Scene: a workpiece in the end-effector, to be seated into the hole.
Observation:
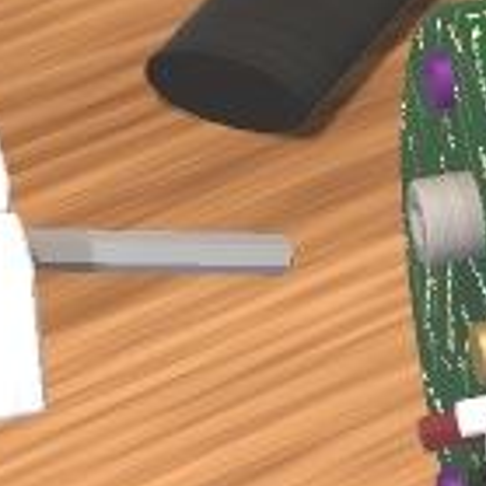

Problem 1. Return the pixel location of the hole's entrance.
[417, 224]

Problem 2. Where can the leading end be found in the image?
[285, 254]

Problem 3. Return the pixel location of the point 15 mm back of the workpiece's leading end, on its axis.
[147, 252]

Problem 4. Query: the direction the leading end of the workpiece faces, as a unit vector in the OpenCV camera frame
[0.83, 0.05, 0.56]

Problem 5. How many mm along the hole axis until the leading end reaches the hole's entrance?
13.6 mm

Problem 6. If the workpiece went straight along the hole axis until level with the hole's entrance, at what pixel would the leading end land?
[417, 230]

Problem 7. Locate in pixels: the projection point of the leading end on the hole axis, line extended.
[284, 248]

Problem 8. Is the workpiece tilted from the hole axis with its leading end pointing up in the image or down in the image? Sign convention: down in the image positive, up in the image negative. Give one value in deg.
10

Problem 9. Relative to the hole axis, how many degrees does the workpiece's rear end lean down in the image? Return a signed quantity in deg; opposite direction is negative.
-10

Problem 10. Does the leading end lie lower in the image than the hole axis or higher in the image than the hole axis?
lower

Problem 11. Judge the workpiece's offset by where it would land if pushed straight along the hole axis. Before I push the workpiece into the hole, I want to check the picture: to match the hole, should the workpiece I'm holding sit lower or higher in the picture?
higher

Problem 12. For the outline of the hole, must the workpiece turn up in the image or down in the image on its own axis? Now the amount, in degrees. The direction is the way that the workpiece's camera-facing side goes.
Can't tell exactly from this view: probably between 18° up and 21° down. A closer look or another angle would help.

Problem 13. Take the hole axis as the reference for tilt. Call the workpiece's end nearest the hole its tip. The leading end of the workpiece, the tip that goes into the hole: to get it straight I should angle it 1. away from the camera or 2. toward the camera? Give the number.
2

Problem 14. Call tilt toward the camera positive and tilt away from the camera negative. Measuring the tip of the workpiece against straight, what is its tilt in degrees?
-17°
